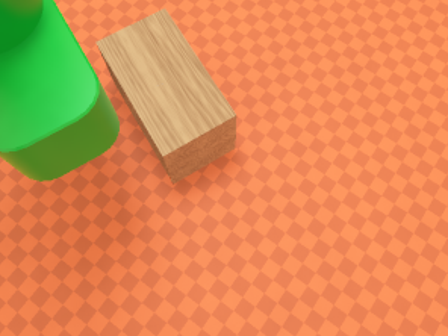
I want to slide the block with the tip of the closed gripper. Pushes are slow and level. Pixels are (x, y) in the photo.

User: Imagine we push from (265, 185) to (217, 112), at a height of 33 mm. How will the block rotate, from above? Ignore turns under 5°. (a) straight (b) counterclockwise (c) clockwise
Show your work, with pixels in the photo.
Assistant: In the photo, it goes mostly up.
The center of mass is at (169, 98).
The push's line passes right of the center of mass.
Pushing up, right of the center of mass, turns it counterclockwise.
Answer: b
